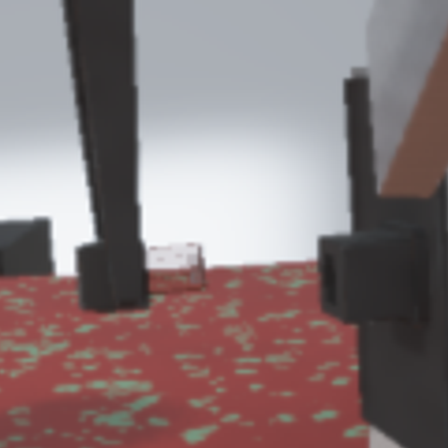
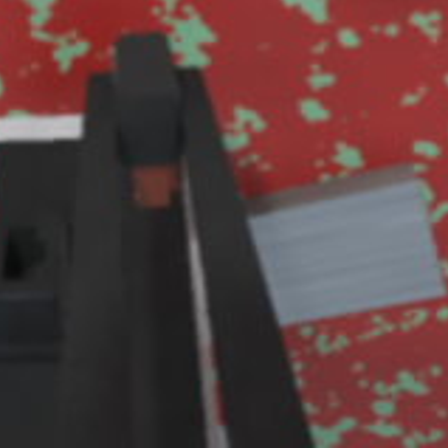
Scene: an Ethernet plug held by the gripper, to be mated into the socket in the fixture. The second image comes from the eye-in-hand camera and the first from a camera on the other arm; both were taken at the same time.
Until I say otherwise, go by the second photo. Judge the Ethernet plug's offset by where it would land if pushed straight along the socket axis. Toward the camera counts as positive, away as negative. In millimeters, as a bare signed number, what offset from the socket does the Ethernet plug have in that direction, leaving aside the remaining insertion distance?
5.9

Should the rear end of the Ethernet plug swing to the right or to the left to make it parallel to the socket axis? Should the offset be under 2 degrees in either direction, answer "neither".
neither

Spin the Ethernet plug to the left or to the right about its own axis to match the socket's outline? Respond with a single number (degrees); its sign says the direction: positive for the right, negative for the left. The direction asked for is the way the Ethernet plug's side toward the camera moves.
-3

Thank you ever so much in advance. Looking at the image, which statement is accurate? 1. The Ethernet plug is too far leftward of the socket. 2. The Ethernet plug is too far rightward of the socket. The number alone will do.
2

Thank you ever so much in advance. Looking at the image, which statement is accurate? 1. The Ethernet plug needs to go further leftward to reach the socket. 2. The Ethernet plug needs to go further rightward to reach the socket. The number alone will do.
1
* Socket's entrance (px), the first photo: [330, 279]
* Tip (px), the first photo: [202, 265]
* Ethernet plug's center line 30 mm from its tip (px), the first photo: [86, 277]
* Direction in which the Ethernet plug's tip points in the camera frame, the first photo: [0.99, -0.10, 0.11]
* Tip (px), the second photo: [150, 181]
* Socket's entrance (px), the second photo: [20, 252]
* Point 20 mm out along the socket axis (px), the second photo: [10, 189]
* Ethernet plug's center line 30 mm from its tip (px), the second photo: [144, 70]
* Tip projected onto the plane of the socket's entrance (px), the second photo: [154, 256]
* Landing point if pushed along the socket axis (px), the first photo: [290, 256]
